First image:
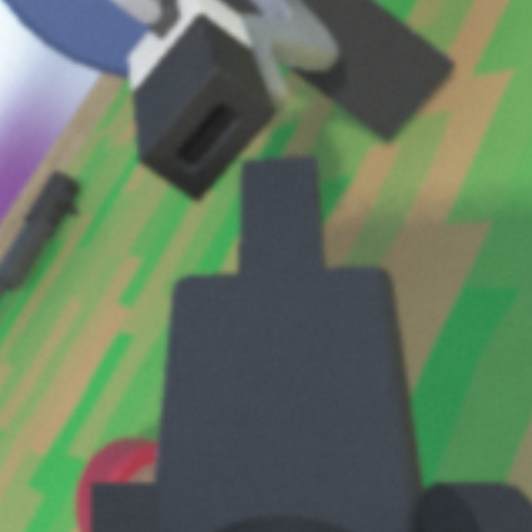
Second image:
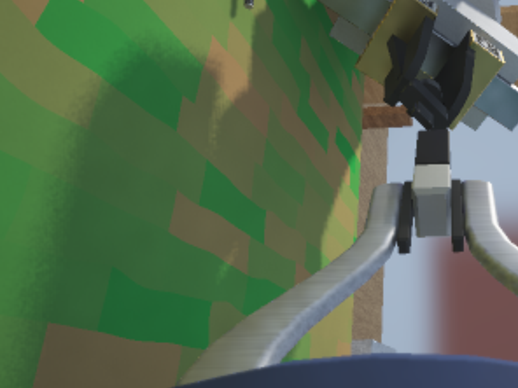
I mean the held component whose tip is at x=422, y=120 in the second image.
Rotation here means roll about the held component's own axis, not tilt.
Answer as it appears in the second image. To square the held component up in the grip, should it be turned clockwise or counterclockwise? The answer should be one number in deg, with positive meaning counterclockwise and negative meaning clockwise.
11

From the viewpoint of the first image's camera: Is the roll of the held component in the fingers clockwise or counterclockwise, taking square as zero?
counterclockwise

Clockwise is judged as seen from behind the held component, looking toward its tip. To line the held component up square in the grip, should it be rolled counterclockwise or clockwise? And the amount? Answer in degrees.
clockwise, 11 deg
